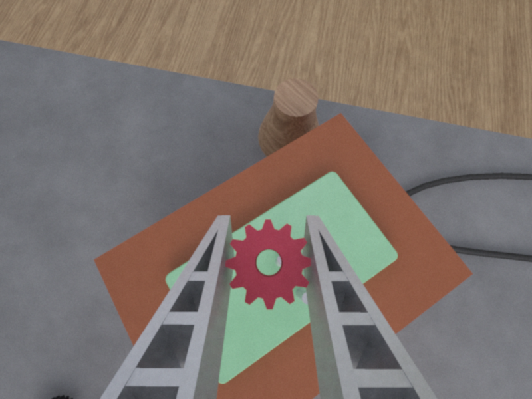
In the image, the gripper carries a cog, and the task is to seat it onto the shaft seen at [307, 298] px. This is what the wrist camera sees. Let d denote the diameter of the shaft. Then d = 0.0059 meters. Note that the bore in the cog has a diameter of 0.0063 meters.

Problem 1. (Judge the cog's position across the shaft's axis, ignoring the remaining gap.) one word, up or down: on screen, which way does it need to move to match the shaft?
down
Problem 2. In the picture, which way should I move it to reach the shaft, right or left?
right
